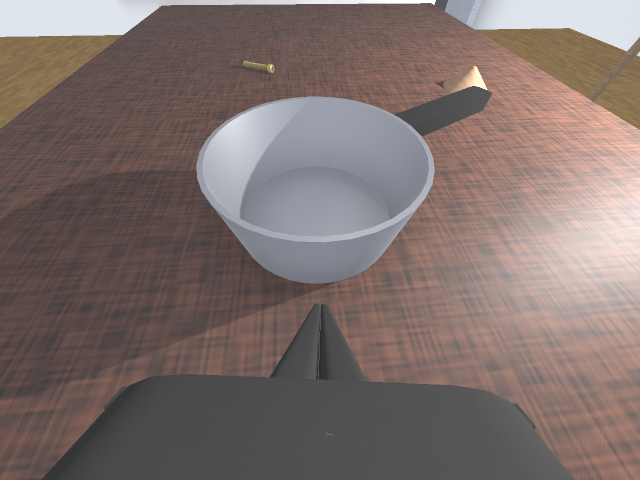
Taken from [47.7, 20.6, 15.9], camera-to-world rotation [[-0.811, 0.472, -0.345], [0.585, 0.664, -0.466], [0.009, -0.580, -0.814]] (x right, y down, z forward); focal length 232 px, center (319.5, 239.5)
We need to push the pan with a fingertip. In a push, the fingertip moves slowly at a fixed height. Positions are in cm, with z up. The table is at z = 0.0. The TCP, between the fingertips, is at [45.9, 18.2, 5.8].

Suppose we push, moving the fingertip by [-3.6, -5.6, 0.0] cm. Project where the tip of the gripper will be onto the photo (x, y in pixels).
[314, 206]

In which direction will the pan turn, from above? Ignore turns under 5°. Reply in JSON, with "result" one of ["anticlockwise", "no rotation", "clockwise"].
{"result": "no rotation"}

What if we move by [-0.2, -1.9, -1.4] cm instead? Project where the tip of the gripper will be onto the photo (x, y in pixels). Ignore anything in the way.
[302, 294]

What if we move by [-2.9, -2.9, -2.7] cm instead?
[329, 267]

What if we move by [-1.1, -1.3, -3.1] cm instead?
[321, 305]

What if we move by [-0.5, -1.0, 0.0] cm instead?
[316, 295]

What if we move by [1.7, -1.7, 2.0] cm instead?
[256, 292]

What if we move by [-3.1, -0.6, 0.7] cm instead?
[368, 264]

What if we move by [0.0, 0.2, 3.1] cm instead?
[325, 295]
